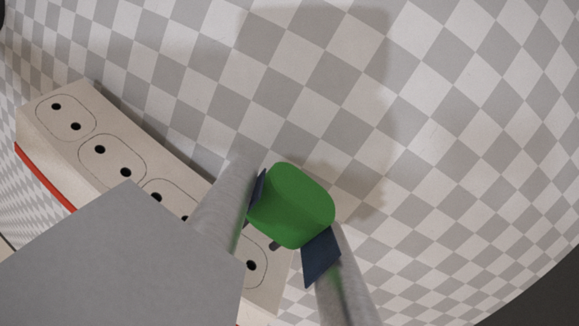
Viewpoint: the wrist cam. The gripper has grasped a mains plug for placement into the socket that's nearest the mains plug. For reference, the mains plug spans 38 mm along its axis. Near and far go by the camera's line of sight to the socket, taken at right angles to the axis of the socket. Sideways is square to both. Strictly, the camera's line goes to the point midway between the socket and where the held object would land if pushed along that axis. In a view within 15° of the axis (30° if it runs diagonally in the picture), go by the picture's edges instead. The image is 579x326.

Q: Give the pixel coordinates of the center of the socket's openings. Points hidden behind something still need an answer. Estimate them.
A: [235, 255]

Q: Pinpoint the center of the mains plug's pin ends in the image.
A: [255, 237]

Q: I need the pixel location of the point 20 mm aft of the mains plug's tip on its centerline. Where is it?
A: [279, 215]

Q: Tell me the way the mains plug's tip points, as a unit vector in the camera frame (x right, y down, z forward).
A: [-0.59, 0.63, 0.50]

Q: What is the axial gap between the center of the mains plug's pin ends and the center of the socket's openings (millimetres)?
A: 15

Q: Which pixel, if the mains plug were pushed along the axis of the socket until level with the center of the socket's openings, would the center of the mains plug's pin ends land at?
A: [241, 250]

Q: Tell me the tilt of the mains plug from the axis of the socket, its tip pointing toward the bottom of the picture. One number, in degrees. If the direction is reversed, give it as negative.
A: 0

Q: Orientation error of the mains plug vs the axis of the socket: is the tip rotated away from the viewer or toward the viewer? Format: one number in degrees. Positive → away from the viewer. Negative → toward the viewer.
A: 0

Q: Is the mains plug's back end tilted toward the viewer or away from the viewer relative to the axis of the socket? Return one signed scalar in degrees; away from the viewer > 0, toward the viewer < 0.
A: 0

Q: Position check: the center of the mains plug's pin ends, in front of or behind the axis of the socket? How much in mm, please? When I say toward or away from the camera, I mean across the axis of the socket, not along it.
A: 5 mm behind

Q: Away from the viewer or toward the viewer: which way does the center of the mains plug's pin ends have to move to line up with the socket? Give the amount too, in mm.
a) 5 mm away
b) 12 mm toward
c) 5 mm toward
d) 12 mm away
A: c

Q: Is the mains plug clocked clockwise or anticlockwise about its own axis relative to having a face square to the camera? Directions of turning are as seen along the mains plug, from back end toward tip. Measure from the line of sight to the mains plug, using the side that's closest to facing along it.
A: Anticlockwise

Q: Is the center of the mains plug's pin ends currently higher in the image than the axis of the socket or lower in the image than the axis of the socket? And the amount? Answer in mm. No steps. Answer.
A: 0 mm
